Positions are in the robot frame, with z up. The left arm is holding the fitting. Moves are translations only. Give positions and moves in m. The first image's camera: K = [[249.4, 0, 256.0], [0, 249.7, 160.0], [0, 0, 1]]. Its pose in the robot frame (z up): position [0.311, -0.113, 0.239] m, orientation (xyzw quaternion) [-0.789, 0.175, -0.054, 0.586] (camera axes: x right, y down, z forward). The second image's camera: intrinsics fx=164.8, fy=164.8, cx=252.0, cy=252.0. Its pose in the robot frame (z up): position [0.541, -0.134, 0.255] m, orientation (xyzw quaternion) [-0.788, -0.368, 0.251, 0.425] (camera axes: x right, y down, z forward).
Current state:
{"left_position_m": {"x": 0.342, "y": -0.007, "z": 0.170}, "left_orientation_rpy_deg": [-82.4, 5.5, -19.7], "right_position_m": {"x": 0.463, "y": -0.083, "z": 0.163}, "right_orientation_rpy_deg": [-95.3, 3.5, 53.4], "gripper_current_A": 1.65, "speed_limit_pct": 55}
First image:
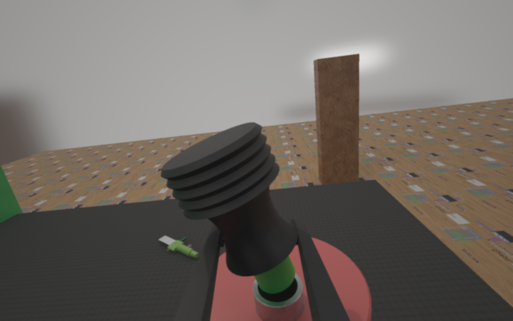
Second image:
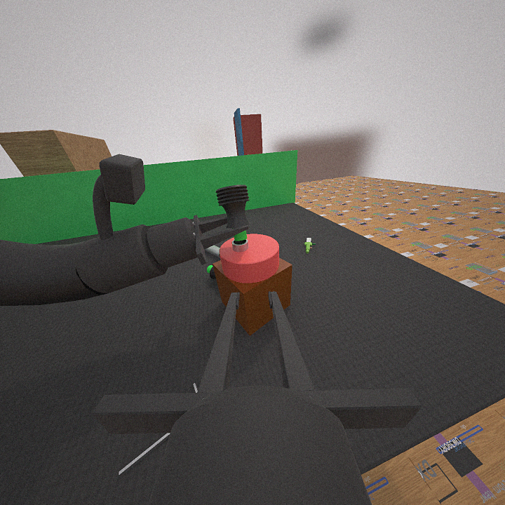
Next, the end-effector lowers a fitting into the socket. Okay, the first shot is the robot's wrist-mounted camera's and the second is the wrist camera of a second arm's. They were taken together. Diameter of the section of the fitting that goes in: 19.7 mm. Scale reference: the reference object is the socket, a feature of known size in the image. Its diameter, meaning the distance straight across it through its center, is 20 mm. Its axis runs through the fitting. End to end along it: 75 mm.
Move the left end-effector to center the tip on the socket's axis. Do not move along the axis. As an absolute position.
{"x": 0.341, "y": -0.009, "z": 0.170}

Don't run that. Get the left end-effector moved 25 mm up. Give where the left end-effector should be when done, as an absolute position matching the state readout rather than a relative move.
{"x": 0.342, "y": -0.007, "z": 0.195}
